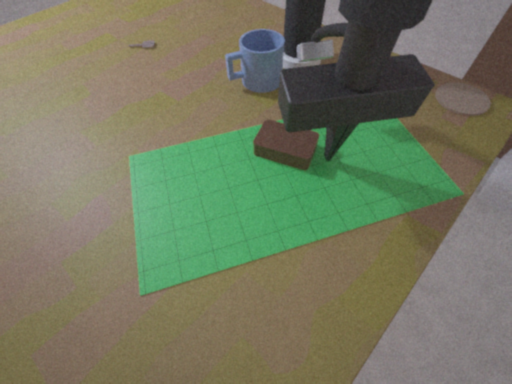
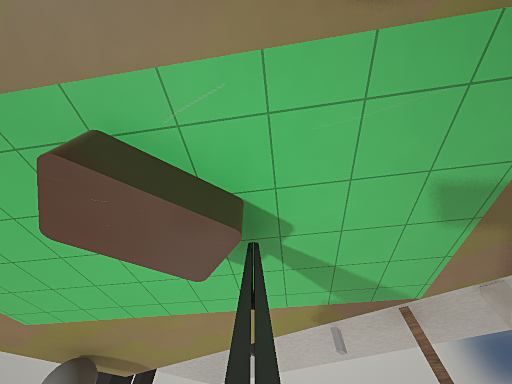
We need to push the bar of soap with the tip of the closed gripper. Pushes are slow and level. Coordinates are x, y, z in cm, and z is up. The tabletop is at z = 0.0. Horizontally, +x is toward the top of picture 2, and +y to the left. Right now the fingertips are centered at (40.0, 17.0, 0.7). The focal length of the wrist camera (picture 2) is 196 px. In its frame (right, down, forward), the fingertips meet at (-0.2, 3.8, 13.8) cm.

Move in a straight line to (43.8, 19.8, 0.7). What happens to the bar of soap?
It slides, and turns counterclockwise by about 20° (seen from above).

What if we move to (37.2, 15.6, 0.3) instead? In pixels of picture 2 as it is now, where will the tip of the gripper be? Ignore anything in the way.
(270, 264)

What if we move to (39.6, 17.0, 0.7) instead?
(253, 249)

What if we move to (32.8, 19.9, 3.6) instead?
(216, 333)

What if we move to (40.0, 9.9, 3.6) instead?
(372, 286)
